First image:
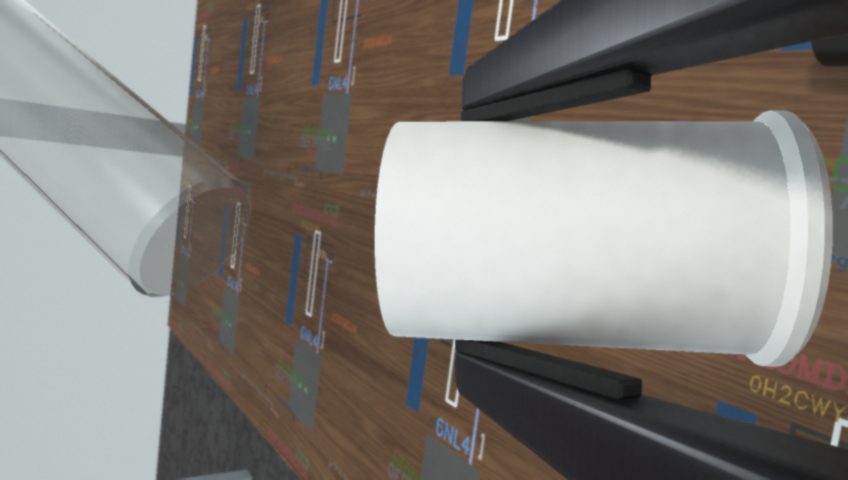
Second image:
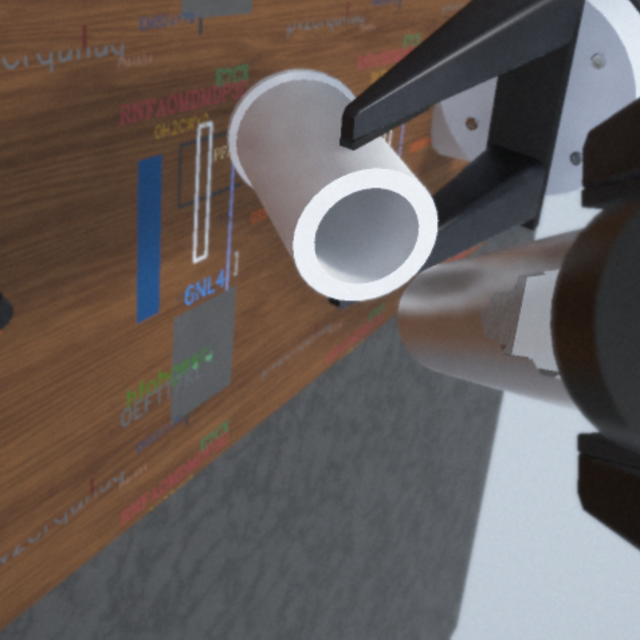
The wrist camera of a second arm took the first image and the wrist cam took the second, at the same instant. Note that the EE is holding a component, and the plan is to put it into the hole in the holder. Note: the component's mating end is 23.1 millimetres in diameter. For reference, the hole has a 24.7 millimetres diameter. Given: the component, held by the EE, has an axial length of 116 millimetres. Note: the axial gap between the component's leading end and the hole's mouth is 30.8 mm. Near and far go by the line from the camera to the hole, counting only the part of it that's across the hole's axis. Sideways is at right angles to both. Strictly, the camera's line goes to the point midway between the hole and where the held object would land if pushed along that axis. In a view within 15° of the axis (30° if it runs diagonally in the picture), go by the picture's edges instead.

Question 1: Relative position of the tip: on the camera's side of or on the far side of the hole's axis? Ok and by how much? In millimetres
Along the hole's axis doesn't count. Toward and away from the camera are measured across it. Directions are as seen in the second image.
6.8 mm to the far side
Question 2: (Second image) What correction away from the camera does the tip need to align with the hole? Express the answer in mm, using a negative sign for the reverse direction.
-6.8
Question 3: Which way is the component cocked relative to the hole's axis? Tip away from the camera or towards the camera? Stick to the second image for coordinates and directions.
Away
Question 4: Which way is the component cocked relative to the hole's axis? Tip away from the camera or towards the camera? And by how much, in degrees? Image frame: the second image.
35.2° away
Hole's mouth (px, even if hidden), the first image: (400,229)
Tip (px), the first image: (198,242)
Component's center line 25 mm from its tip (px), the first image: (102,155)
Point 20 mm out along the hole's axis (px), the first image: (282,226)
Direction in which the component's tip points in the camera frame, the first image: [0.75, 0.58, -0.32]
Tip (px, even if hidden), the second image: (451,318)
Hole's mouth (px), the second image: (368,237)
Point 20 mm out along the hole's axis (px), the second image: (399,283)
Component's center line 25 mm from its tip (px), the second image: (481,318)
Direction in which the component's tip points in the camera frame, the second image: [-0.30, 0.00, 0.95]
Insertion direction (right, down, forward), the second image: [-0.46, -0.55, 0.70]
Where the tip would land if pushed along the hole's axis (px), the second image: (398,245)
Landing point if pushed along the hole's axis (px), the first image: (389,248)
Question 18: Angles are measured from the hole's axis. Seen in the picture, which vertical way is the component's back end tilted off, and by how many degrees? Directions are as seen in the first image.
Up, 34.2°
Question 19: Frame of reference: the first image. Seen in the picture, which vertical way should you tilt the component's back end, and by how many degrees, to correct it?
Down, 34.2°
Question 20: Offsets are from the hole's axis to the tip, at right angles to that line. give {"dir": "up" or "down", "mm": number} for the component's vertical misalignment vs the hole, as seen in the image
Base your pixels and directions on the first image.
{"dir": "down", "mm": 3.0}
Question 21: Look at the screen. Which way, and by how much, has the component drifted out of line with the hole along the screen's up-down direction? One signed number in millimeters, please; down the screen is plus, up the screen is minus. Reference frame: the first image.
+3.0 mm
